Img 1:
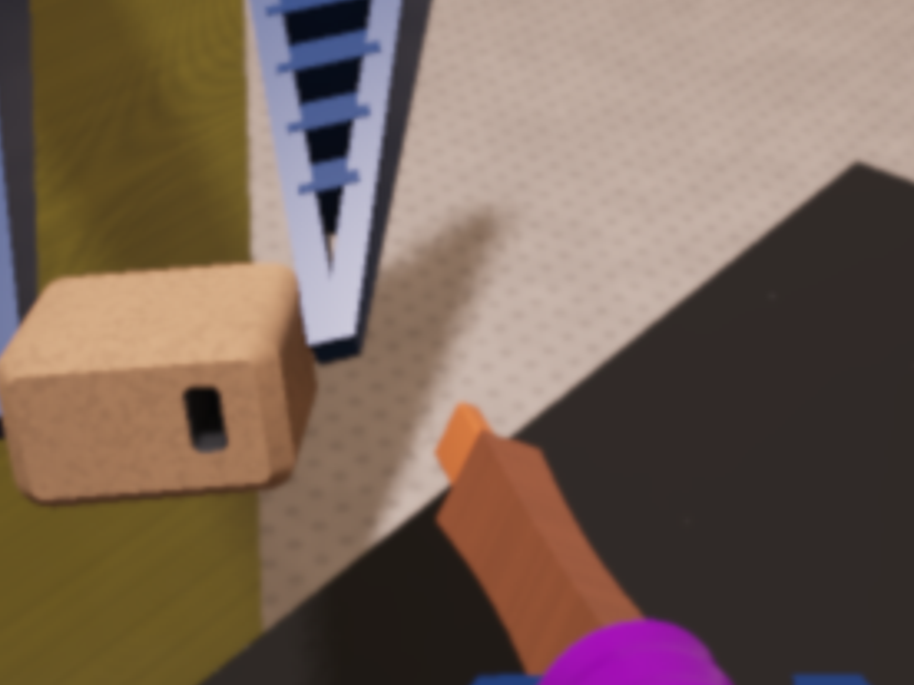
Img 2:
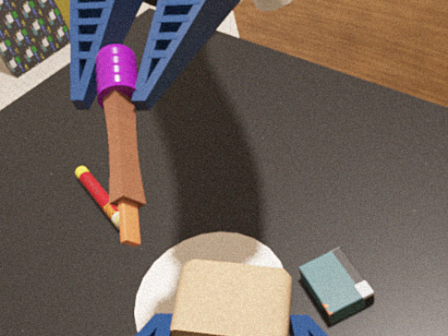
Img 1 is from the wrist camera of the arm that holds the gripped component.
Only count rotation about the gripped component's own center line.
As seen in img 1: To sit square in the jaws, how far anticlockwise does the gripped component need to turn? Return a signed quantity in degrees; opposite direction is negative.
28
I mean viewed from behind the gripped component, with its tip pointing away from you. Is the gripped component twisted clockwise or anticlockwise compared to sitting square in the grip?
Clockwise
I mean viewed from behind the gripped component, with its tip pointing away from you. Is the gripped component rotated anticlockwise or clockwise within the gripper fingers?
Clockwise
